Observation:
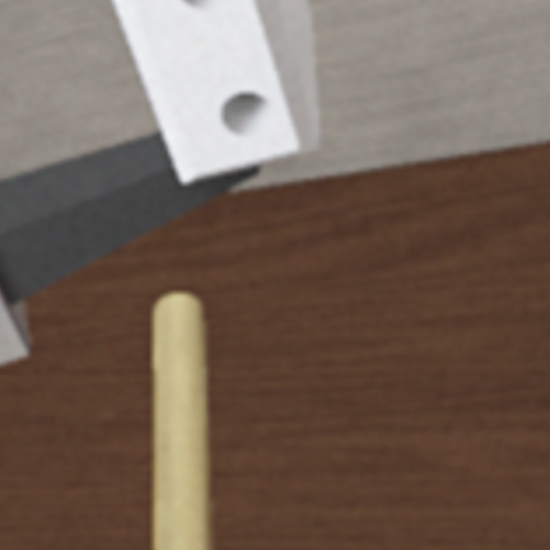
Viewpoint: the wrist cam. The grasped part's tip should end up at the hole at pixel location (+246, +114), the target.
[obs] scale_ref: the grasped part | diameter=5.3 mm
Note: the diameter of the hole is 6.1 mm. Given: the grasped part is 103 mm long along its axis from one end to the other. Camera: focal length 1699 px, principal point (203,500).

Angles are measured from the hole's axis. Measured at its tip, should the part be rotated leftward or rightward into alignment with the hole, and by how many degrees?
Rightward, 1.9°
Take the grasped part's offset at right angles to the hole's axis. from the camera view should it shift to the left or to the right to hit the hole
to the right
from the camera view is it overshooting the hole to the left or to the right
to the left
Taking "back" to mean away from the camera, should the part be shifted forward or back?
forward
